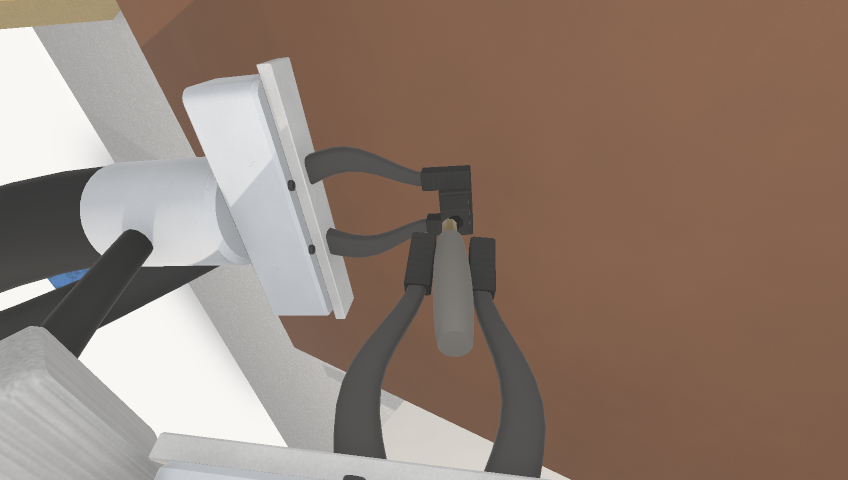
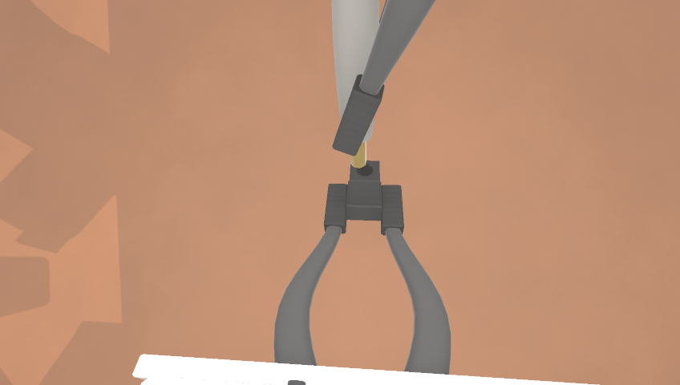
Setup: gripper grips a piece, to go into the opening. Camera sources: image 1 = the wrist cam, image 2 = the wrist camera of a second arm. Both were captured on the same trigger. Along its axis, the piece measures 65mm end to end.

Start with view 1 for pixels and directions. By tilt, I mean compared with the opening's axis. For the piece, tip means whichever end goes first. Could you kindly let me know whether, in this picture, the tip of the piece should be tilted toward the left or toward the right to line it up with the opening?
The tip should be tilted toward the right.

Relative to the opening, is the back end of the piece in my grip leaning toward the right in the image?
Yes
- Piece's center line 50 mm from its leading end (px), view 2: (355, 11)
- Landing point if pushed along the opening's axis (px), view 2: (358, 174)
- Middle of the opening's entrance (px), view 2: (364, 170)
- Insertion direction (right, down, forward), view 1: [0.08, -0.54, 0.84]
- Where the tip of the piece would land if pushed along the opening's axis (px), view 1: (449, 217)

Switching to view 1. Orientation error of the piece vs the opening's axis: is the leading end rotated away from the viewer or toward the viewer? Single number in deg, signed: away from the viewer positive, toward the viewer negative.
+1

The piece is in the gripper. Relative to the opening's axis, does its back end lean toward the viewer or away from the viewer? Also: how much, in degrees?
Toward, 1°
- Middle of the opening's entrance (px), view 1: (455, 222)
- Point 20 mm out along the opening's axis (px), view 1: (454, 248)
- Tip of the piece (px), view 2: (358, 163)
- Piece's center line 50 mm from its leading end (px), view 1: (453, 306)
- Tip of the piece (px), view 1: (449, 224)

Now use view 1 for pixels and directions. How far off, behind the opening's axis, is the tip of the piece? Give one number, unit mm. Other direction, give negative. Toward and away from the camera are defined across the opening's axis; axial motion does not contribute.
-2.2
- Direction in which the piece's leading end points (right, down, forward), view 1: [0.03, -0.52, 0.85]

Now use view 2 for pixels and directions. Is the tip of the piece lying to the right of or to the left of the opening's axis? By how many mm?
Left, 2.5 mm

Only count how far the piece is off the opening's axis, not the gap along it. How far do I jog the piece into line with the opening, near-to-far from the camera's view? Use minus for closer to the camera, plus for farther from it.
+2.2 mm

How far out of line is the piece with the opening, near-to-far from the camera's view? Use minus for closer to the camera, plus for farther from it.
-2.2 mm
